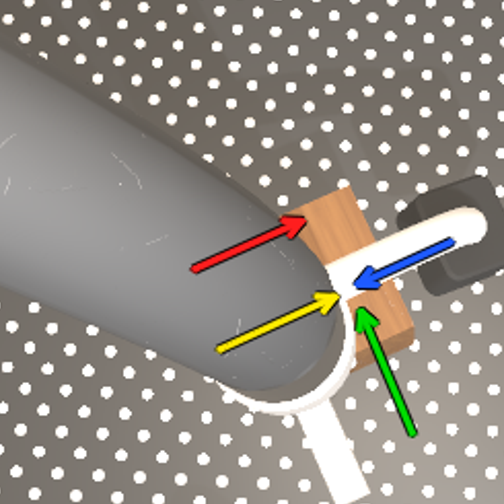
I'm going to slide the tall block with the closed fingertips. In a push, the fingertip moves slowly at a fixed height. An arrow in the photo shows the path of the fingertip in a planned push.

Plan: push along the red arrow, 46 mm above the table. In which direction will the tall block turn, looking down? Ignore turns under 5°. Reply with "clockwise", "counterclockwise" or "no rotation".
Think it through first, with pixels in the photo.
The push goes from [194, 269] to [301, 221].
In the photo, it goes mostly right.
The center of mass is at [348, 284].
The push's line passes above the center of mass.
Pushing right, above the center of mass, turns it clockwise.
Answer: clockwise
